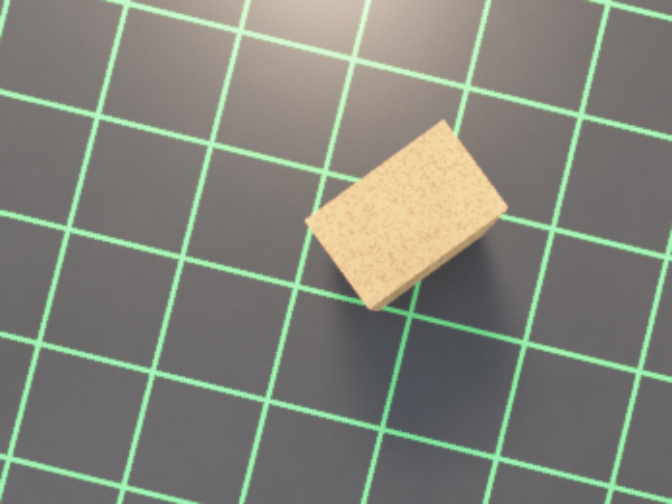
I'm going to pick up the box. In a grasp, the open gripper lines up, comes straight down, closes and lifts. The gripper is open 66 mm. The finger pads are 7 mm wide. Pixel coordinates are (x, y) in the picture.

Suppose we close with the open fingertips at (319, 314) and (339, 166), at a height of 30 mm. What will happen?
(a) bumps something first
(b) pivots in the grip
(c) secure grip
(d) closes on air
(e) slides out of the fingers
e
